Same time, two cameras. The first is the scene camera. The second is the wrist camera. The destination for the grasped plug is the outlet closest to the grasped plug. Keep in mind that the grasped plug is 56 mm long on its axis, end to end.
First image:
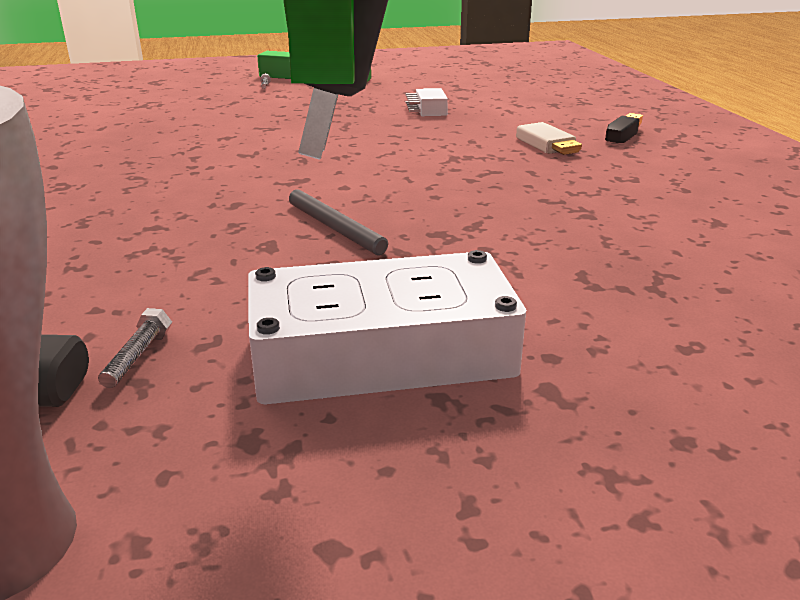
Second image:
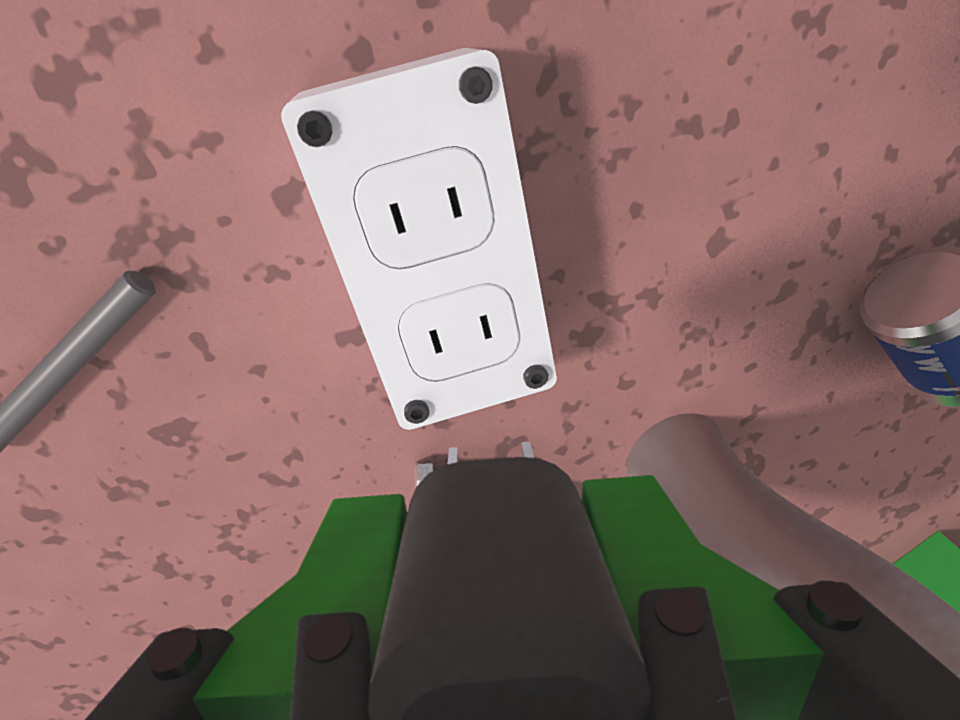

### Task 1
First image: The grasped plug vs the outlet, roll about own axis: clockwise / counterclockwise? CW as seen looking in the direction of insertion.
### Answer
Clockwise
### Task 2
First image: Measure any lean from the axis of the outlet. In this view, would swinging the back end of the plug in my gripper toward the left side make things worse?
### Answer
No
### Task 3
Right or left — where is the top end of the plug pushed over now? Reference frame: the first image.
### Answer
It is pushed over to the right.
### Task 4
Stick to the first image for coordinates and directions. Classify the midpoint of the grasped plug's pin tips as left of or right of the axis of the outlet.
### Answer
Left
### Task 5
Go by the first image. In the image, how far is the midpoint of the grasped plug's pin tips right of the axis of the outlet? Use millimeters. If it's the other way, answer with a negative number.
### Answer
-1.6
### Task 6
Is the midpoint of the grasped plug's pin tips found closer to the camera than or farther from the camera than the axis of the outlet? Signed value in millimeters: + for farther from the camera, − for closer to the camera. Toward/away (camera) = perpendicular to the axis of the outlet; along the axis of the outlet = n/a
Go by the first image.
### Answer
1.8
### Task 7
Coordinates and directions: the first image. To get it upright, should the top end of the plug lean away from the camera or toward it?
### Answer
toward
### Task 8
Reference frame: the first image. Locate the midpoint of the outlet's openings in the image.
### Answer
(325, 296)
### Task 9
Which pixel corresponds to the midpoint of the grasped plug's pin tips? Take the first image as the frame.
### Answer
(311, 152)
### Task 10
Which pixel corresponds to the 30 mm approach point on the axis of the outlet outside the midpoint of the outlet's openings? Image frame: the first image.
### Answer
(320, 205)
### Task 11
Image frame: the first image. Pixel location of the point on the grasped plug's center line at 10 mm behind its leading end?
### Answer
(320, 117)
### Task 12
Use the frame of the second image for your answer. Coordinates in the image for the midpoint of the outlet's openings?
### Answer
(460, 334)
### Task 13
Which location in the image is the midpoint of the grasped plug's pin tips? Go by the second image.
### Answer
(490, 460)
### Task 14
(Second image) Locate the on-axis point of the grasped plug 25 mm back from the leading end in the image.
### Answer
(496, 539)
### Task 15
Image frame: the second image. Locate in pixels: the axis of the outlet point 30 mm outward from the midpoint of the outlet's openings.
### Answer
(483, 403)
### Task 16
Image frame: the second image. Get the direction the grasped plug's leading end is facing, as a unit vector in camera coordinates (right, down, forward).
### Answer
[-0.01, -0.25, 0.97]
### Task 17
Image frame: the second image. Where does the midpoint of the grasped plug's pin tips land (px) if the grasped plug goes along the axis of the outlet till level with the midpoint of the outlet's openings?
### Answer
(454, 341)
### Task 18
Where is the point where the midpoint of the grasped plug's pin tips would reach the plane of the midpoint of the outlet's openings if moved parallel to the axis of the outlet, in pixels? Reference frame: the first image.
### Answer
(320, 293)
